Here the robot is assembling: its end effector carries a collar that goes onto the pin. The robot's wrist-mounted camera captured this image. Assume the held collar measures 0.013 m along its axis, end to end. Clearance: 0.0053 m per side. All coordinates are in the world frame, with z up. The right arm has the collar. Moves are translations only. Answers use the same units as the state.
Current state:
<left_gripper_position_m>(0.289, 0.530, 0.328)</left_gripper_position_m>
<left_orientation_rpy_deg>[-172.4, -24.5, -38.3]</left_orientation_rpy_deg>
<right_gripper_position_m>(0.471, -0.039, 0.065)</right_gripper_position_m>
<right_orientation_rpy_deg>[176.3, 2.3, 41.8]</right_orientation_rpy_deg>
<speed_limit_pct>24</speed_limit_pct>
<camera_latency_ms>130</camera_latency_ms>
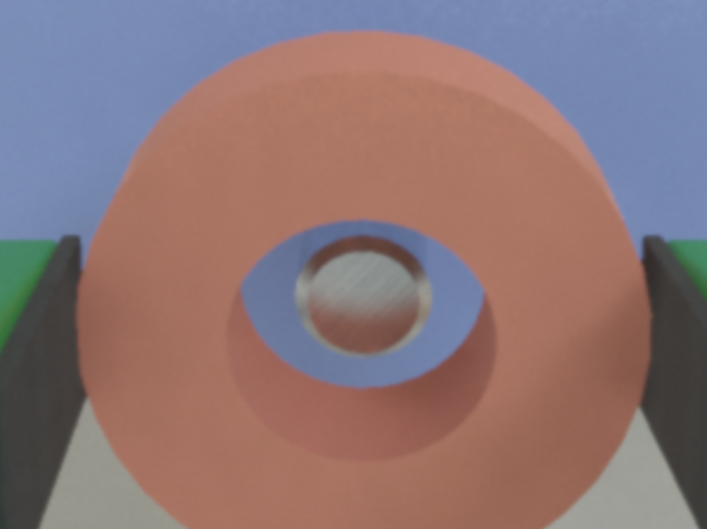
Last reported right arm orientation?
[176.3, 2.3, 41.8]
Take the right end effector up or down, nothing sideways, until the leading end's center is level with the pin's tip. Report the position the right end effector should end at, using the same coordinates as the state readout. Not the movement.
(0.471, -0.039, 0.063)
